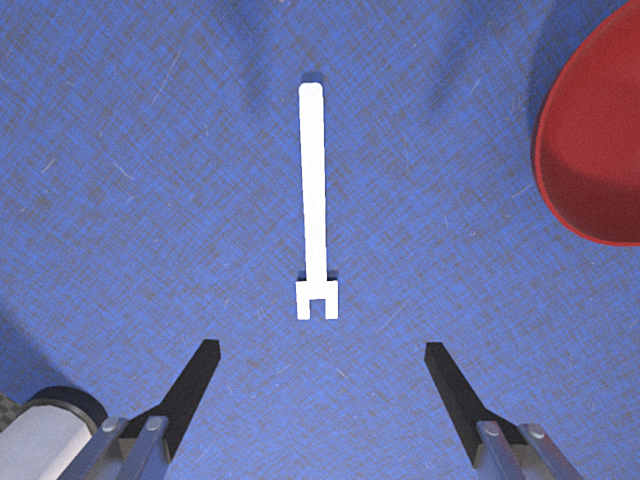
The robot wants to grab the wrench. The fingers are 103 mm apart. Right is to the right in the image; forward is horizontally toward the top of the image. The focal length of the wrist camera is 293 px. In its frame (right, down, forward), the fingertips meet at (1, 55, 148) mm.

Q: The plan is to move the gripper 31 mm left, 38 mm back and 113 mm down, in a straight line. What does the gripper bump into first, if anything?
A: Nothing
